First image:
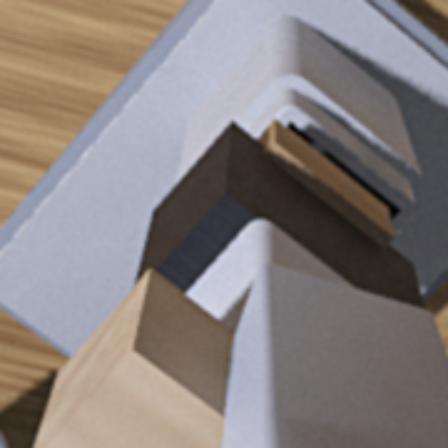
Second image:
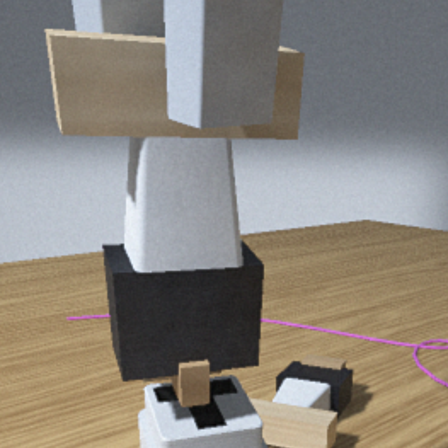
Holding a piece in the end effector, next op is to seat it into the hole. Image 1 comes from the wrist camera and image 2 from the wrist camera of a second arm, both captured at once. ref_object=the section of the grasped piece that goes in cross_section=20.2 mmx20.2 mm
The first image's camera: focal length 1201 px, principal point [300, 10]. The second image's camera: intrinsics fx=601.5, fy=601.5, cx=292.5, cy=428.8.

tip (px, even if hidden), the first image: [283, 214]
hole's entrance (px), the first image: [299, 218]
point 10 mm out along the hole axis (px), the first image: [300, 248]
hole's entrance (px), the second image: [202, 404]
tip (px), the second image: [185, 384]
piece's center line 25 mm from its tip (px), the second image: [183, 286]
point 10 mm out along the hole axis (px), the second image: [201, 369]
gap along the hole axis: 5.8 mm
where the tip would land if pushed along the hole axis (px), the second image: [186, 404]
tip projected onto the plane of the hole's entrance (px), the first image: [283, 198]
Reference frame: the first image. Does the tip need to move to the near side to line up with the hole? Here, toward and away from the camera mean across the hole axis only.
no
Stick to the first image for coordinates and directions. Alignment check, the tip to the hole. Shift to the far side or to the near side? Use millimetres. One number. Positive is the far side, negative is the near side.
3.2
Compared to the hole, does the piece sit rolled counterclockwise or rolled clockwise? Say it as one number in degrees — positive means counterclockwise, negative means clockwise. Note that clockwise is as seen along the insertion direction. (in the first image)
0
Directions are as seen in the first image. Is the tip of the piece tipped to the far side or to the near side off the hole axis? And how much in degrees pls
0 deg
